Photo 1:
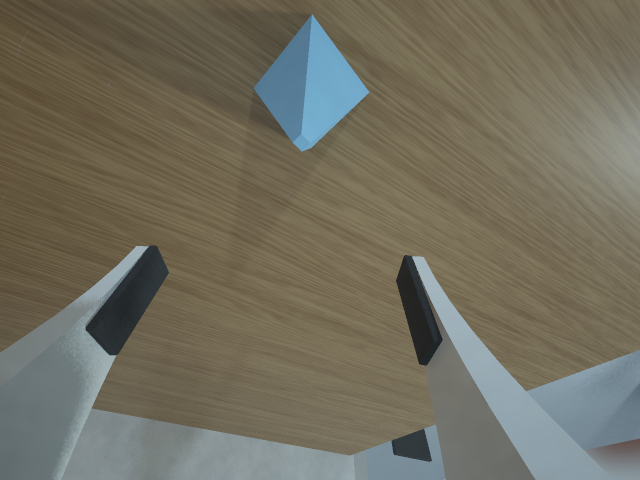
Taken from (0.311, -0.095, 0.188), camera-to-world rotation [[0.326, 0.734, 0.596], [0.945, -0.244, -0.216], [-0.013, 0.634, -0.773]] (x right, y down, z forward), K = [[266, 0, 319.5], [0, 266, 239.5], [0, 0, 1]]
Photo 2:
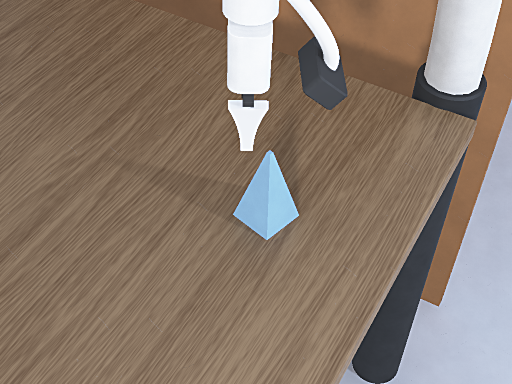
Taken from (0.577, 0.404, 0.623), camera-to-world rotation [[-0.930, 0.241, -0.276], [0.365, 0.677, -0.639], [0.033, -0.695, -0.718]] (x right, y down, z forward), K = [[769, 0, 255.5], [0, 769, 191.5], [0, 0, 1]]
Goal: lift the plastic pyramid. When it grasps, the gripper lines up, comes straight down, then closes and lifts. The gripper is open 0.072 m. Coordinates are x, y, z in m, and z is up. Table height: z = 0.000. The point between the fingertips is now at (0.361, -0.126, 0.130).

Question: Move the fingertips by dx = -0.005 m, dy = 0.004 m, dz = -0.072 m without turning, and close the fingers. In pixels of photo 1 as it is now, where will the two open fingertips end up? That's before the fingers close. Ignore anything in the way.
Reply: (231, 151) and (375, 157)

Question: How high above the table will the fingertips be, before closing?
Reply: 0.058 m

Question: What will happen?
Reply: It slips out as the fingers close.
